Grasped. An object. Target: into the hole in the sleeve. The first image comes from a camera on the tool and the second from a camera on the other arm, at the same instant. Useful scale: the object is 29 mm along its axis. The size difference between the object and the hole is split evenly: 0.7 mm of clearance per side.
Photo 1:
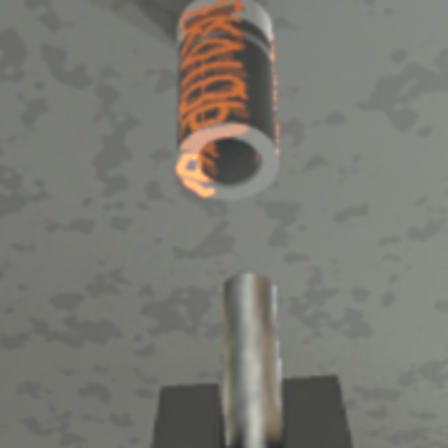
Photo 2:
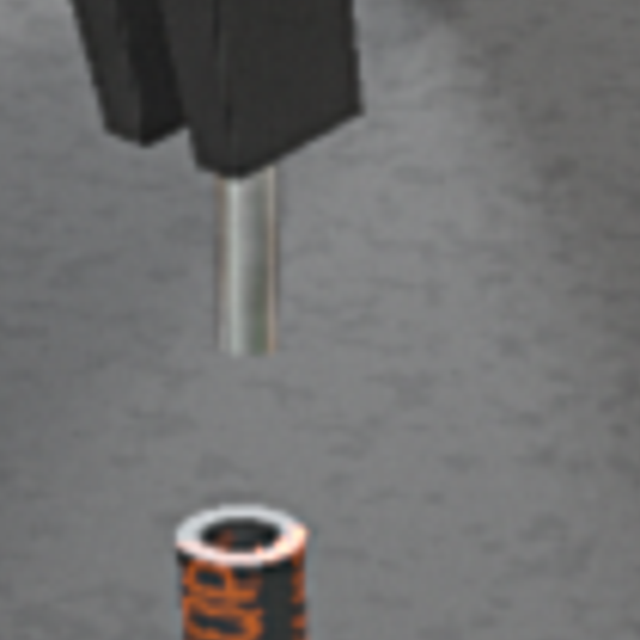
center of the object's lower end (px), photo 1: (247, 289)
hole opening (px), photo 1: (228, 162)
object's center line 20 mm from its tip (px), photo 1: (255, 438)
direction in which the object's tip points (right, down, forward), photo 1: [-0.06, -0.86, 0.50]
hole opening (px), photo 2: (240, 534)
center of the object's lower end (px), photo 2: (245, 345)
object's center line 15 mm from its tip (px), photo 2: (249, 185)
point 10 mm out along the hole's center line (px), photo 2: (235, 439)
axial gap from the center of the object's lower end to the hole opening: 18 mm
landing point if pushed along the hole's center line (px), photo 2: (253, 519)
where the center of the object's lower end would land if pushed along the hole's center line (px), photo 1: (244, 182)

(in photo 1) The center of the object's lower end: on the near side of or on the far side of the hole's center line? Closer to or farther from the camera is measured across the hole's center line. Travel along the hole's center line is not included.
far side

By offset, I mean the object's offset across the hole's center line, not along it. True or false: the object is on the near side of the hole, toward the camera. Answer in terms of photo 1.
False

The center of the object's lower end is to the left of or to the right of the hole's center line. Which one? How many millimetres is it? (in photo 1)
right, 2 mm

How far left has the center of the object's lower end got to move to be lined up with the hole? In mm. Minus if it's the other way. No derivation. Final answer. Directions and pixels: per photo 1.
2

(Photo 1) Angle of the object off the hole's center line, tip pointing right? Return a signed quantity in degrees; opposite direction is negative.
-1.0

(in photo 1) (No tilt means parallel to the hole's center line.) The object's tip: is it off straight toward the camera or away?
Toward, by 6.4°.

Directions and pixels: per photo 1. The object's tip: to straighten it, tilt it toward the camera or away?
Away, by 6.4°.
